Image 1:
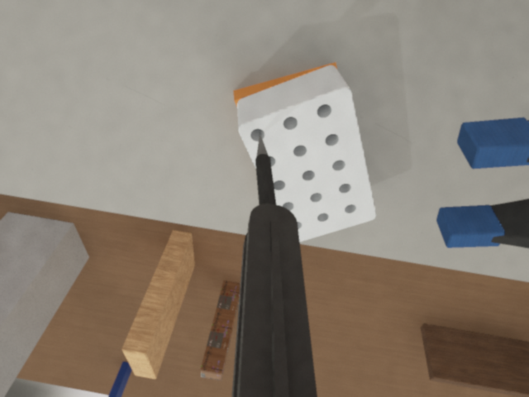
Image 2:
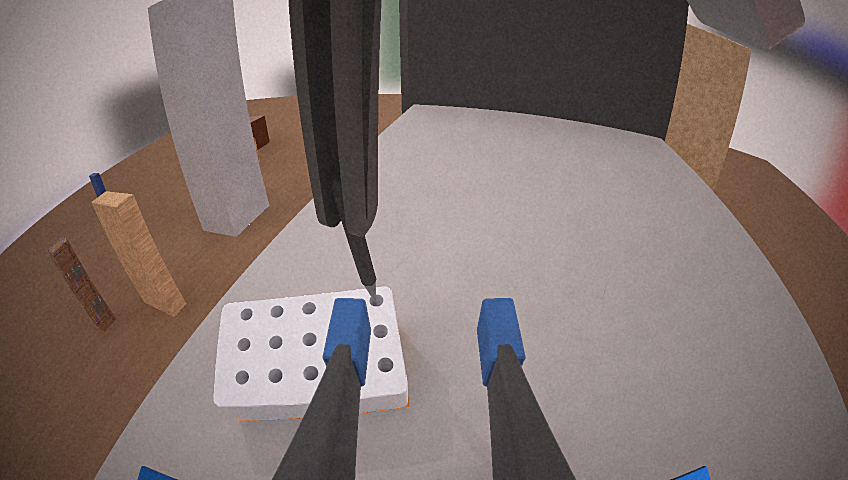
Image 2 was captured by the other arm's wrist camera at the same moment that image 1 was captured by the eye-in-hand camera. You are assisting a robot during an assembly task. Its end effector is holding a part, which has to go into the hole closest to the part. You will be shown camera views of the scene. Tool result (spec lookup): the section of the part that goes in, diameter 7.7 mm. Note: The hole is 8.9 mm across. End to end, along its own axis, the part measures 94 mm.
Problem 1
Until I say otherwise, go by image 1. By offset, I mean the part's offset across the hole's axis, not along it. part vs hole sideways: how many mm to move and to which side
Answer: 1.5 mm, left
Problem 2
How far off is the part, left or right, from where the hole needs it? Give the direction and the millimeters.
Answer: 1.5 mm right
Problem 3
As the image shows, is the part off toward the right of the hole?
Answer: Yes
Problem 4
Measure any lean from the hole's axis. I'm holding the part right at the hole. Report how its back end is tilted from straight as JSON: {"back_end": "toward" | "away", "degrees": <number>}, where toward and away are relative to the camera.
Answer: {"back_end": "away", "degrees": 5.3}
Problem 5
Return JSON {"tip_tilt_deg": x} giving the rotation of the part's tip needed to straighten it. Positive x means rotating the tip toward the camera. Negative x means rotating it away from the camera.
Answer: {"tip_tilt_deg": -5.3}
